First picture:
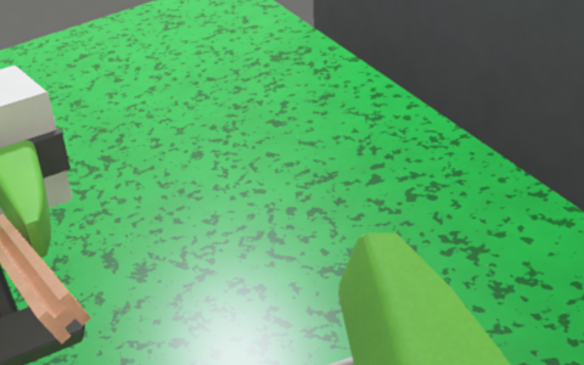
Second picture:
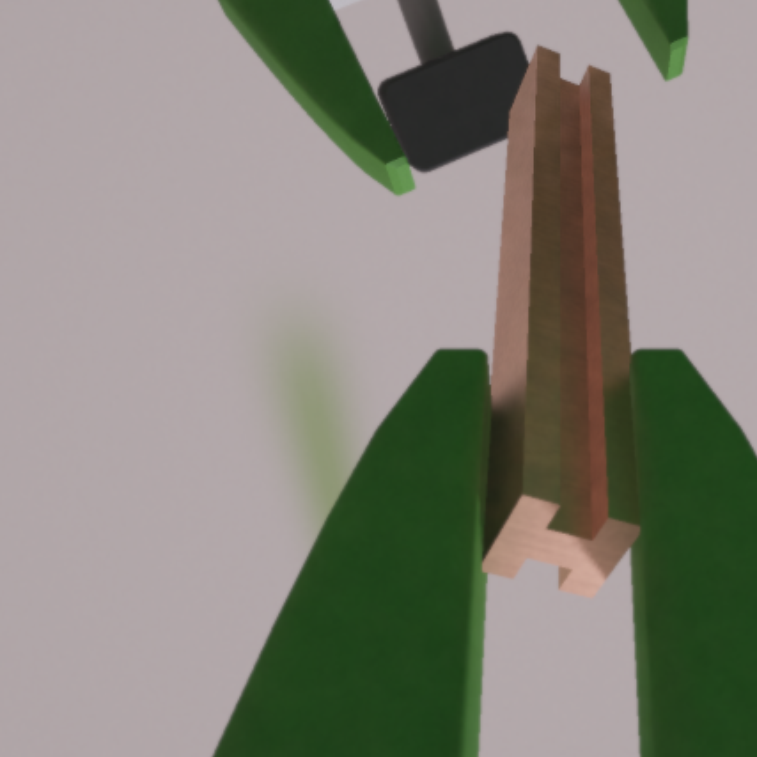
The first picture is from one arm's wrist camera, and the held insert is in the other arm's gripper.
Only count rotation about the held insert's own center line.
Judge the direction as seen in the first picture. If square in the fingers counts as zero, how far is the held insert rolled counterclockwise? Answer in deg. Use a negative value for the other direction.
22.3
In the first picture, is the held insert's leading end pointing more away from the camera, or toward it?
Toward
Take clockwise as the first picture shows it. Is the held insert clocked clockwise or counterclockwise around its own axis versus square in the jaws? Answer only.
Counterclockwise
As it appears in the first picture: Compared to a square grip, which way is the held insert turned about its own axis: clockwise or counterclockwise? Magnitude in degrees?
22.3° counterclockwise
